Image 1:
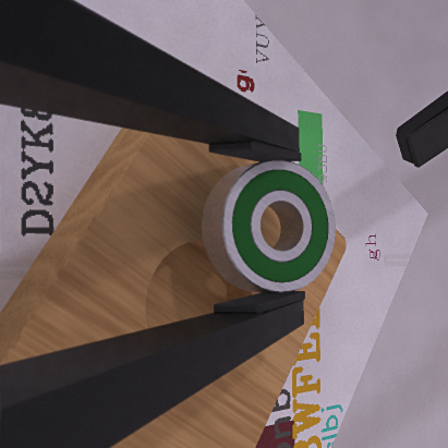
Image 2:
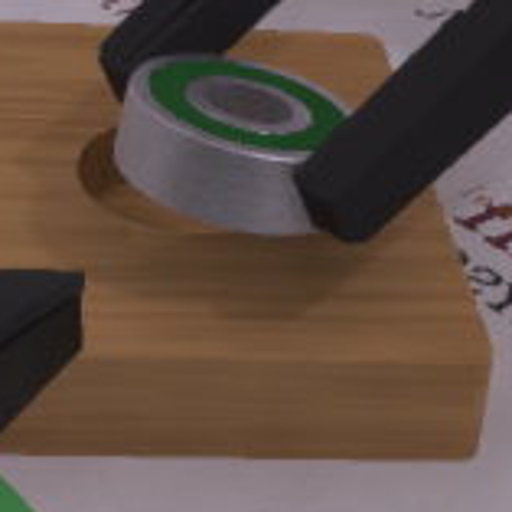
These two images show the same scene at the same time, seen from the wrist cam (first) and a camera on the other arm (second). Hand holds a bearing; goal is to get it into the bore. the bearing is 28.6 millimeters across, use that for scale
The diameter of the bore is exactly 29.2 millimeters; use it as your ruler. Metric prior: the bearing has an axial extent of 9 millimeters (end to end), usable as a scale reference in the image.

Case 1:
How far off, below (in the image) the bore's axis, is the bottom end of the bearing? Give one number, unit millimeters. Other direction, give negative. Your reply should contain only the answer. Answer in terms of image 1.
-17
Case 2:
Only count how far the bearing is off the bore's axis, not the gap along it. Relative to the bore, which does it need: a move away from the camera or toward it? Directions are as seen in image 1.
toward
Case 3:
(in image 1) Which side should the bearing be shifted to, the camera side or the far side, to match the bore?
The camera side, 8 mm.
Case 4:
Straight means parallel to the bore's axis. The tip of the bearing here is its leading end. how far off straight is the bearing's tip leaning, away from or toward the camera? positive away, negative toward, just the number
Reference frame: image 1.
+10°
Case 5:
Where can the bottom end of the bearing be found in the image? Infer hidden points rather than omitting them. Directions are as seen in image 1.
(259, 228)
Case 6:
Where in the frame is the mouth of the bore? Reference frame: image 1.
(201, 305)
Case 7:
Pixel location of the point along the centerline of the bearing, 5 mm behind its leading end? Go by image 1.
(271, 226)
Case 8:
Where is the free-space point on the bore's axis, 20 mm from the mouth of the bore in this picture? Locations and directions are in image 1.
(260, 308)
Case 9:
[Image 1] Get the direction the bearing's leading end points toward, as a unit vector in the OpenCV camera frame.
[-0.60, 0.04, 0.80]
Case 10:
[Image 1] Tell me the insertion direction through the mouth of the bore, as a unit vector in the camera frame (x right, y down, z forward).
[-0.73, 0.02, 0.68]
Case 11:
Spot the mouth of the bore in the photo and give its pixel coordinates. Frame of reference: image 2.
(188, 172)
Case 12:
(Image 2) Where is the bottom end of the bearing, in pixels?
(230, 175)
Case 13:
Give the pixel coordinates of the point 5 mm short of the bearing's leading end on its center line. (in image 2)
(240, 137)
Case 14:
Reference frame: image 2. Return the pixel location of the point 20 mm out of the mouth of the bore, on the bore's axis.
(199, 33)
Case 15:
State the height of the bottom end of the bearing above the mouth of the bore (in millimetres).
11
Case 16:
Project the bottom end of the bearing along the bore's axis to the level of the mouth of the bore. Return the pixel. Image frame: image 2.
(223, 252)
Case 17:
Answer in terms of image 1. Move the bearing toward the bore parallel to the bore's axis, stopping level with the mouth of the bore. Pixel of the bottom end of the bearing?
(229, 229)
